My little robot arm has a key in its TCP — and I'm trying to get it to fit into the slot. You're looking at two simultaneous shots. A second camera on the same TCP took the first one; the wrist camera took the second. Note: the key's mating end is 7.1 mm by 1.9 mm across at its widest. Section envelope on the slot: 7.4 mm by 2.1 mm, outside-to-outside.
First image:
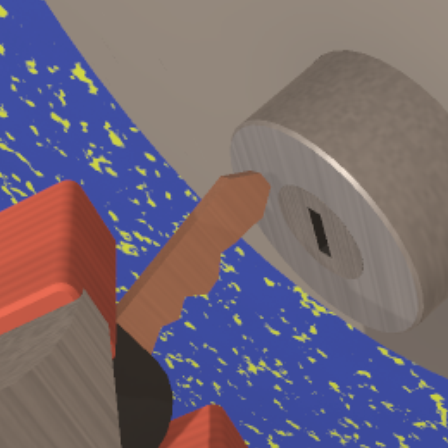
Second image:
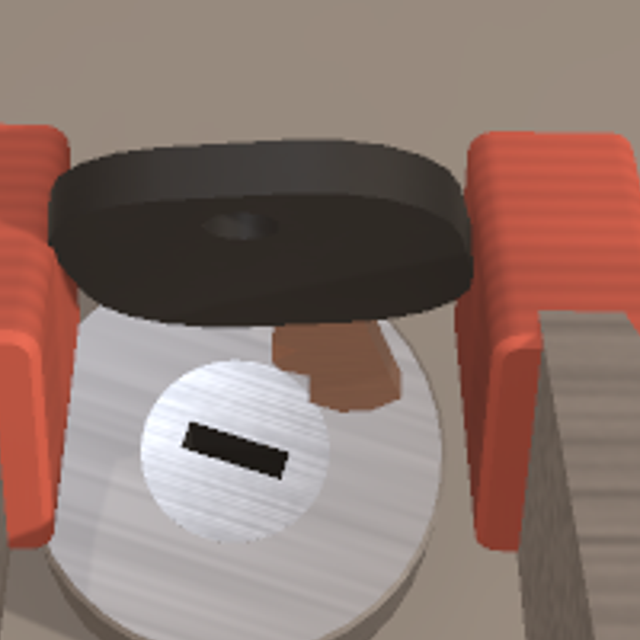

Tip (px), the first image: (260, 178)
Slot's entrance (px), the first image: (320, 232)
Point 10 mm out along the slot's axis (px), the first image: (255, 289)
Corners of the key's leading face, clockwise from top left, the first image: (250, 170), (260, 173), (271, 186), (261, 183)
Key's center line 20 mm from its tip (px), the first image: (146, 319)
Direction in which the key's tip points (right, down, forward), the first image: [0.62, -0.78, 0.11]
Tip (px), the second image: (355, 398)
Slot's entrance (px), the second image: (235, 450)
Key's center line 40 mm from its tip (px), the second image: (243, 202)
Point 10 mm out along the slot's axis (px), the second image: (234, 410)
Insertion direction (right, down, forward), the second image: [-0.06, 0.32, 0.94]
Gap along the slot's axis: 1.8 mm
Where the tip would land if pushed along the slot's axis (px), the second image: (354, 406)
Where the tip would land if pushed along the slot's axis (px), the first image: (272, 168)
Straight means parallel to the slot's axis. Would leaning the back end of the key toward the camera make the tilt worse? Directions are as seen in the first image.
No
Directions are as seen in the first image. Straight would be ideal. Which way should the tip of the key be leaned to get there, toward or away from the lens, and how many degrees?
Away from the lens, 5°
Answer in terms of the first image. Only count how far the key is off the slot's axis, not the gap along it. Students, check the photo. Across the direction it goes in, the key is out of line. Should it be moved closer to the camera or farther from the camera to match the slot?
Farther
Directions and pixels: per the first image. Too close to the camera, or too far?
Too close.
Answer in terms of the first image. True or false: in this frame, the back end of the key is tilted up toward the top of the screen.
False
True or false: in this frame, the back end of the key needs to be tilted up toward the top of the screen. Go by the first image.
True
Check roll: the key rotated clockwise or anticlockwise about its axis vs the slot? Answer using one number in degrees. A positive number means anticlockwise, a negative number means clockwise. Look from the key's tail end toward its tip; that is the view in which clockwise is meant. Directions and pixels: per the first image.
18
